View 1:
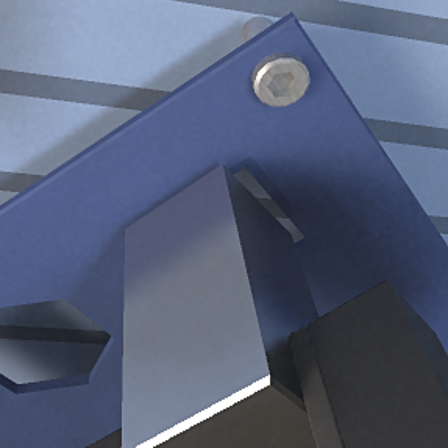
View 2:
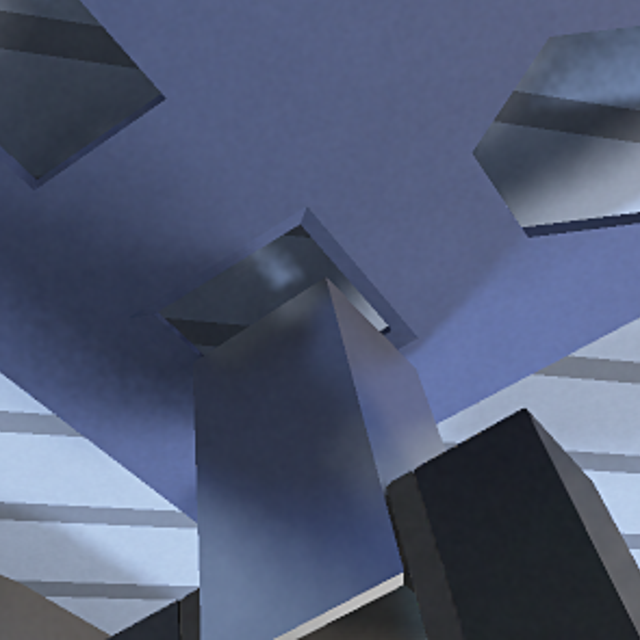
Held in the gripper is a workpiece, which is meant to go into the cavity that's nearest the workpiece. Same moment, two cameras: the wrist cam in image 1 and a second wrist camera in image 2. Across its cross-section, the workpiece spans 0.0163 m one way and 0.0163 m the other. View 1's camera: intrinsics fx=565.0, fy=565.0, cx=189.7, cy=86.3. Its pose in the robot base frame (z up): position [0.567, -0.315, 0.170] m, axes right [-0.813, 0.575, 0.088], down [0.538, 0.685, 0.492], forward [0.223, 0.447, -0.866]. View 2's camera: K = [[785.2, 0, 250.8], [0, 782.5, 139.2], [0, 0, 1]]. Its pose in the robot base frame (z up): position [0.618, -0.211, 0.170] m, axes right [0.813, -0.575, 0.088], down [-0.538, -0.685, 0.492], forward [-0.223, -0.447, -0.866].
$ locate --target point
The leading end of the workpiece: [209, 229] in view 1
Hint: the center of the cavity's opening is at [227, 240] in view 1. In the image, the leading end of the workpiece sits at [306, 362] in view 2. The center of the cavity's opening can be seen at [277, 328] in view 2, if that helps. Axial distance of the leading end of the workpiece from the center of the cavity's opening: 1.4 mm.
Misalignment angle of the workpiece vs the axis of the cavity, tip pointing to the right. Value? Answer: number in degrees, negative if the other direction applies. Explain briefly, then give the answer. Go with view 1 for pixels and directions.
Tip at [209, 229]
20 mm back along its center line: [231, 362]
If it were straight, that would be at [231, 362]
The difference has a component of 0.0 px to the left
At about 9.37 px/mm, that's 0.0 / 9.37 = 0.0 mm
Its tail end leans asin(0.0 / 20) = 0° that way
Answer: 0

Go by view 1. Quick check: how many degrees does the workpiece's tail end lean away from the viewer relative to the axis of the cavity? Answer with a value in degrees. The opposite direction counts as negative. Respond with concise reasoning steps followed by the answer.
If it were straight, the workpiece would be seen about 44° from end-on
It's seen about 44° from end-on
Its tail end leans 44 - 44 = 0°
Answer: 0

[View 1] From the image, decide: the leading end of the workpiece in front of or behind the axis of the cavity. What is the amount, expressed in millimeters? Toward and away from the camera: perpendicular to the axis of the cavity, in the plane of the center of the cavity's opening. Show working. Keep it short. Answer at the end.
View 1: tip at [209, 229], cavity at [227, 240]
View 2: tip at [306, 362], cavity at [277, 328]
Let g be the gap along the axis, d the offset away from view 1's camera, and s the offset to the right in view 1
s ≈ -2.3 mm
In view 1 it looks -1.9 mm out along the axis: 0.71 g + 0.7 d + 0.01 s = -1.9
In view 2 it looks 3.8 mm out along the axis: 0.69 g - 0.72 d + 0.01 s = 3.8
Solving: g = 1.3 mm, d = -4.0 mm
Answer: in front, 4.0 mm

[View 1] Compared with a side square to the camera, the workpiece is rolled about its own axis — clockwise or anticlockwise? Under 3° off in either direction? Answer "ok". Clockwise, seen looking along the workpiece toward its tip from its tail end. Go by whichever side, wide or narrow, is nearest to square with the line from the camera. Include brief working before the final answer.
Across its tip, its midline runs from [165, 257] to [255, 200]
Square to the camera, that would run from [153, 238] to [264, 220]
So it's rolled about 30° anticlockwise
Answer: anticlockwise

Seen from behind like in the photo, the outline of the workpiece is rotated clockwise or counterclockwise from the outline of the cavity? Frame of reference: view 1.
counterclockwise

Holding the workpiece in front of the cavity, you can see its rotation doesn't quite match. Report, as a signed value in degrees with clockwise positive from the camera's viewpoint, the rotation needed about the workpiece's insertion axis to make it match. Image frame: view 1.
+3 degrees

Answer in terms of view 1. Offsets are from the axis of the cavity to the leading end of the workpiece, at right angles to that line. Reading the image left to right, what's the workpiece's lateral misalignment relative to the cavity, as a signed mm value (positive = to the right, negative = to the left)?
-2.3 mm
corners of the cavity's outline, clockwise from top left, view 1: [141, 234], [246, 171], [309, 245], [211, 299]
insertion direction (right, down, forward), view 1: [-0.09, -0.49, 0.87]
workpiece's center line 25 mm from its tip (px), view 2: [356, 612]
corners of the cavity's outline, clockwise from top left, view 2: [153, 320], [301, 229], [394, 336], [256, 414]
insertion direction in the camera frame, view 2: [-0.09, -0.49, 0.87]
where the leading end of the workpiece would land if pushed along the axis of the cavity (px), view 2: [304, 353]
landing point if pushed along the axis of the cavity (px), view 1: [208, 222]

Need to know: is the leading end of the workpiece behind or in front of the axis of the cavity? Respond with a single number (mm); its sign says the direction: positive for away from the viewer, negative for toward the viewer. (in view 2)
4.0

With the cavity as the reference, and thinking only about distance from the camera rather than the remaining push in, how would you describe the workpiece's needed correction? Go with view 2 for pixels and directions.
Closer to the camera
